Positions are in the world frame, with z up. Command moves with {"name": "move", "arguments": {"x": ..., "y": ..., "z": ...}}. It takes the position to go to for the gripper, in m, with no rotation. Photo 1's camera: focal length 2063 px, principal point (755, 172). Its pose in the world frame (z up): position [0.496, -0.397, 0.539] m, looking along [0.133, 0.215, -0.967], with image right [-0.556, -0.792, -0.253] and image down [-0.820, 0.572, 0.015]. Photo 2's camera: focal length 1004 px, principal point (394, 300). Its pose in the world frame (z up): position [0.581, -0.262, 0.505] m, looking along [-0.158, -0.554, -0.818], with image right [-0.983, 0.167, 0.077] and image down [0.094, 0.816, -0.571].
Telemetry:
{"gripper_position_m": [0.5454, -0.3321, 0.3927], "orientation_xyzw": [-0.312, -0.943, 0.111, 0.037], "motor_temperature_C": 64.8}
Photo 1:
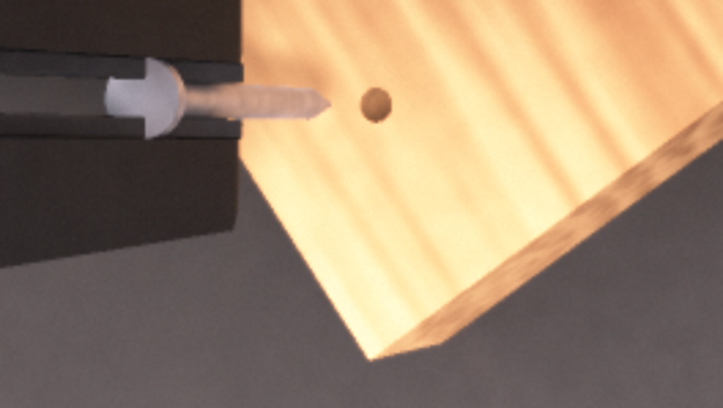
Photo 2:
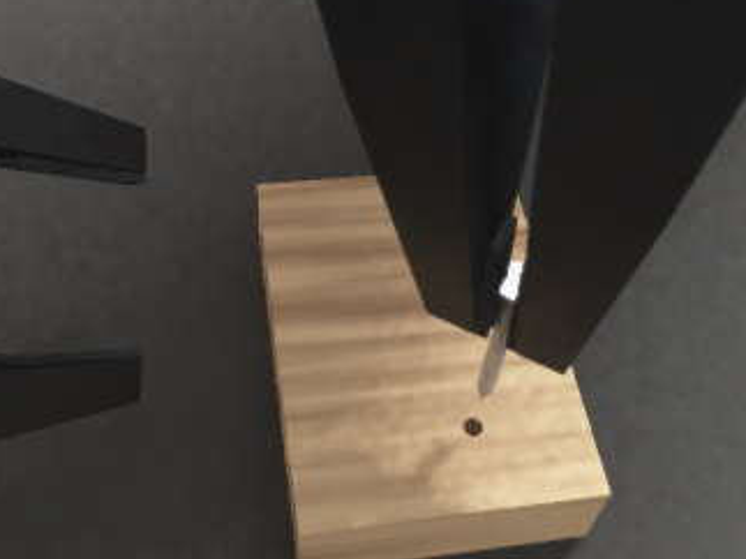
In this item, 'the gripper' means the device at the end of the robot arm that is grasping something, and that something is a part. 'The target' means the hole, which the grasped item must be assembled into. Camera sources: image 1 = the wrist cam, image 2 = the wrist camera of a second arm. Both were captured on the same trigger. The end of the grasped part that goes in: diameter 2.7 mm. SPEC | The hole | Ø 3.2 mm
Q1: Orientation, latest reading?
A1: [-0.312, -0.943, 0.111, 0.037]

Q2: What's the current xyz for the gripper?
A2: [0.5454, -0.3321, 0.3927]
